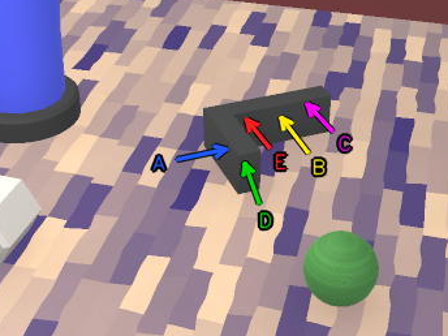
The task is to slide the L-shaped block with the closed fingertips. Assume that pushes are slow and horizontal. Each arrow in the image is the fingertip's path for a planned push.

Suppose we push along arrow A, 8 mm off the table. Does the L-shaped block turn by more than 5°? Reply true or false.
false
